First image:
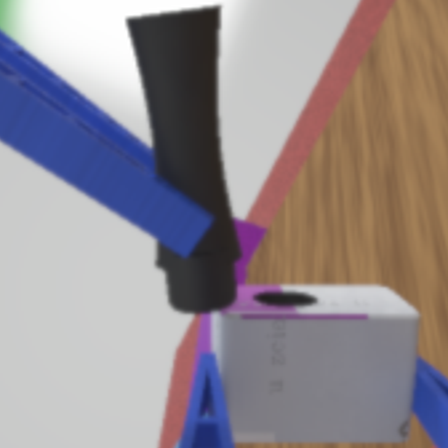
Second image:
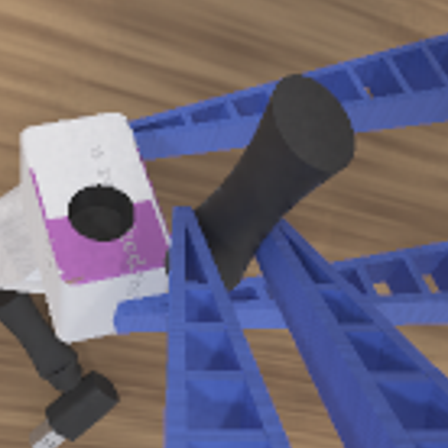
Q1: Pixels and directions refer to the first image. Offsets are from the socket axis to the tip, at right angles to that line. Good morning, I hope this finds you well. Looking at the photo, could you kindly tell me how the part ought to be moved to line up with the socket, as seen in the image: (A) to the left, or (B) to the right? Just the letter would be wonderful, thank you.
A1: B

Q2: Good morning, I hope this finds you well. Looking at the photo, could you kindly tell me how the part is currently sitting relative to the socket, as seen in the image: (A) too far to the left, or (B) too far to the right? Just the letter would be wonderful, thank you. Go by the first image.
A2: A

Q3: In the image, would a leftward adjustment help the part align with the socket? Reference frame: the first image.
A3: No

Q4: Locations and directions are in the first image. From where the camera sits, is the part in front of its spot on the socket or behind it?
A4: in front

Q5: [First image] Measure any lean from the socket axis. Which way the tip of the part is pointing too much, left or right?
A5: It points too much to the right.

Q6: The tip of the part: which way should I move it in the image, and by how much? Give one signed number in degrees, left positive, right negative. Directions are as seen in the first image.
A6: 6°

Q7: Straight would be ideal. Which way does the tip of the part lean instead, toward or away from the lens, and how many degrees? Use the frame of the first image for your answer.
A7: Away from the lens, 9°
